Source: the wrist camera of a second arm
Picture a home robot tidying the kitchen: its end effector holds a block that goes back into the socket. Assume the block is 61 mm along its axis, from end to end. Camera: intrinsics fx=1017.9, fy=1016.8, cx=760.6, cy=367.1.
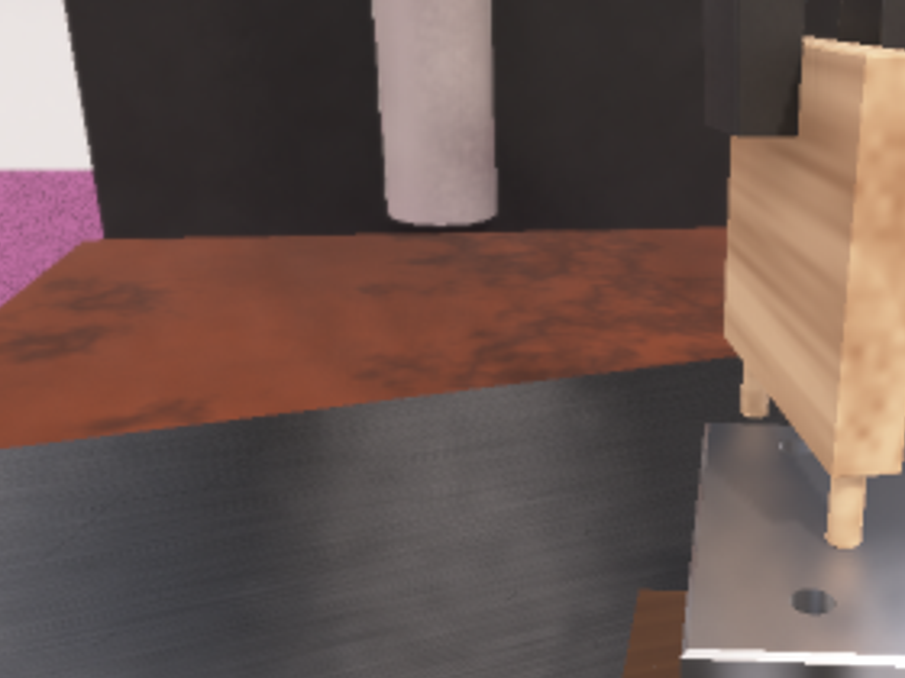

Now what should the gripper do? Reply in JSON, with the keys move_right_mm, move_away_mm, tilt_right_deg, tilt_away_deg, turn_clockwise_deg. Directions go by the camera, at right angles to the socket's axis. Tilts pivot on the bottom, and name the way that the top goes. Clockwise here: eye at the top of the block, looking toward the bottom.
{"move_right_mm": 1.9, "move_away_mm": -12.9, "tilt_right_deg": 0, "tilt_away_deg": 0, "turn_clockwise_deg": 15}
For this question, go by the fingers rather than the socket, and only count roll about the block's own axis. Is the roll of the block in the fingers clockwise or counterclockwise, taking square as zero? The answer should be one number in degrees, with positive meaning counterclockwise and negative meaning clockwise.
-7.0
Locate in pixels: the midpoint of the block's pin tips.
(793, 470)
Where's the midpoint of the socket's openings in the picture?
(803, 512)
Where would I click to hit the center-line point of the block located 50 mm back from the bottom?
(815, 130)
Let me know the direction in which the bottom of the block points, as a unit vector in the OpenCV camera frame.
[-0.05, 0.94, 0.34]
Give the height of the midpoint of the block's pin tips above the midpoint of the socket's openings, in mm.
0 mm
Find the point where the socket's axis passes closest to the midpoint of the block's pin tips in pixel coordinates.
(803, 512)
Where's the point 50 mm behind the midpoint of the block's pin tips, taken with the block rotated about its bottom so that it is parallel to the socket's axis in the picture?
(815, 130)
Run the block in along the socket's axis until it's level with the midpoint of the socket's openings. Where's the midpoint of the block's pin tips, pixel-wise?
(792, 471)
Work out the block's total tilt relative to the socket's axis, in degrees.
0.0°
